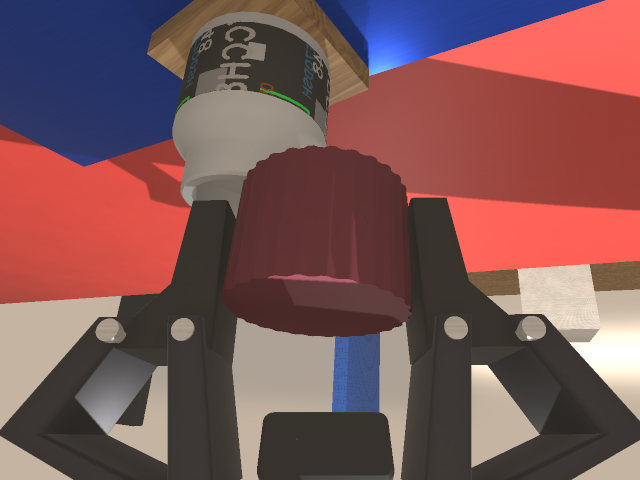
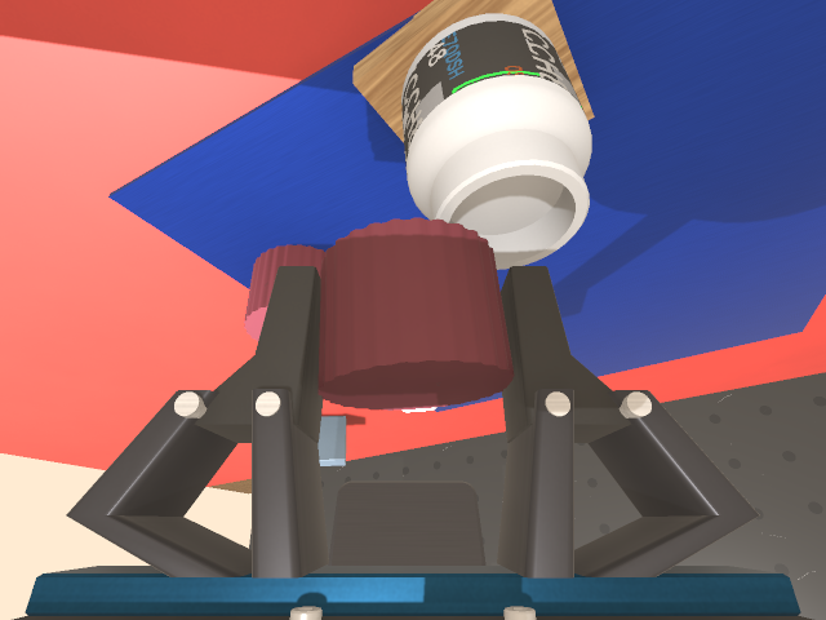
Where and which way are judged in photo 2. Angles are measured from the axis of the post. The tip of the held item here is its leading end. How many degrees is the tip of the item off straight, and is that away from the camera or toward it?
8°, toward the camera

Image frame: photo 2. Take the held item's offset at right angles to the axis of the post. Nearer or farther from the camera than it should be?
farther

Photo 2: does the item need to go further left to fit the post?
no

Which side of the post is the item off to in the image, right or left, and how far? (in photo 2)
Left, 26.4 mm

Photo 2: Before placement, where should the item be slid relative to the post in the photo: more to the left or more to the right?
It should be slid more to the right.
